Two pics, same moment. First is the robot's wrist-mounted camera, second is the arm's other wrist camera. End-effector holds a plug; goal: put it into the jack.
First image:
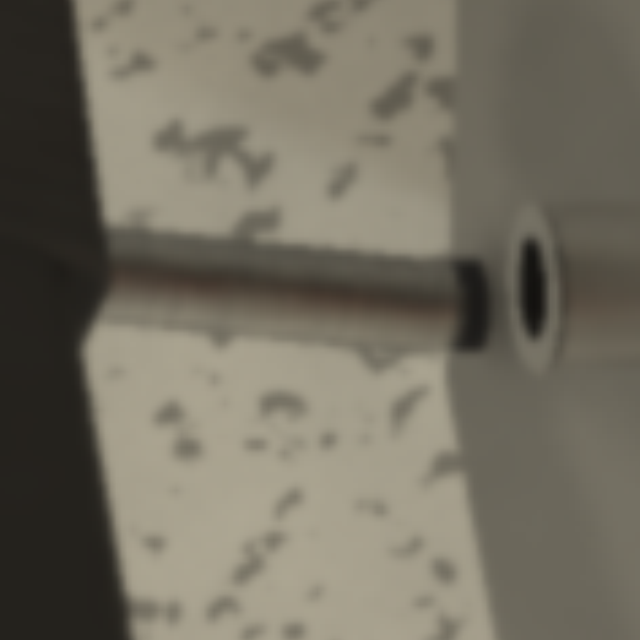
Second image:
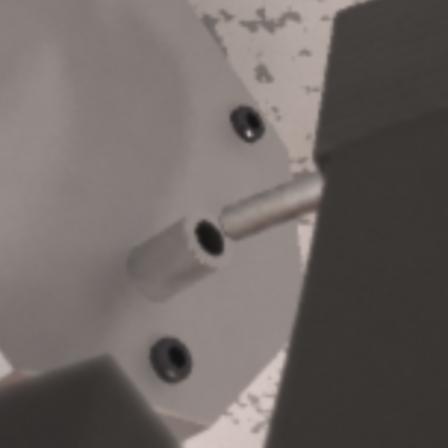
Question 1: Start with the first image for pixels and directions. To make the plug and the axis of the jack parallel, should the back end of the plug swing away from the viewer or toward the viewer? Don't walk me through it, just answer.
Away
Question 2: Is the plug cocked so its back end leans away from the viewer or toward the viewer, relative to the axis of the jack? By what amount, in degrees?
Toward, 6 deg
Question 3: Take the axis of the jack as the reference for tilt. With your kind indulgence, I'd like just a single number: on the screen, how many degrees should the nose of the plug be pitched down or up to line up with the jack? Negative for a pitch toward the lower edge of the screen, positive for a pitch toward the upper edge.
+8°
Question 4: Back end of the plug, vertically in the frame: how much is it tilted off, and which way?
8°, up
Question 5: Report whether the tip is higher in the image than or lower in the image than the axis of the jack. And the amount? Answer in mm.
Lower, 1 mm
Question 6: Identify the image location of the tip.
[452, 309]
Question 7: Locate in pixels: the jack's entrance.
[533, 288]
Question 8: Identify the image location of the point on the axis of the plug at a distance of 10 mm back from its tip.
[219, 285]
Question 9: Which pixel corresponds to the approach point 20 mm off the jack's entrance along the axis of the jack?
[52, 307]
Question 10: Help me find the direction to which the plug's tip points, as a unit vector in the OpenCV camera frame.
[0.98, 0.10, 0.18]
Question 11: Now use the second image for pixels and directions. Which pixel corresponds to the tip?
[227, 225]
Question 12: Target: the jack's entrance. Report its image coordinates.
[209, 238]
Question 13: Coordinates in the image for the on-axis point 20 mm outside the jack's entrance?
[345, 156]
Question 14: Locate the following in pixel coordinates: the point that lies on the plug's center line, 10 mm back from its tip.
[305, 195]
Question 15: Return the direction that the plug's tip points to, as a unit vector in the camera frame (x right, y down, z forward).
[-0.88, 0.34, 0.34]
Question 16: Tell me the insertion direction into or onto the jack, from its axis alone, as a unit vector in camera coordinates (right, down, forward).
[-0.78, 0.45, 0.43]
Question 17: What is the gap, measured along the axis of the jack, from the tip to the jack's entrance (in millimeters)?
3 mm
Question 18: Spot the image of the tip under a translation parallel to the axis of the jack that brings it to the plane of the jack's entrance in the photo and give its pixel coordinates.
[205, 239]
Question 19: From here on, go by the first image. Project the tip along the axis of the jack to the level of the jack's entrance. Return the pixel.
[535, 306]
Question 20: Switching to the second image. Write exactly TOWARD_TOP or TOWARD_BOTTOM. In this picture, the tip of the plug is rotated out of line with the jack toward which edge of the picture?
TOWARD_TOP
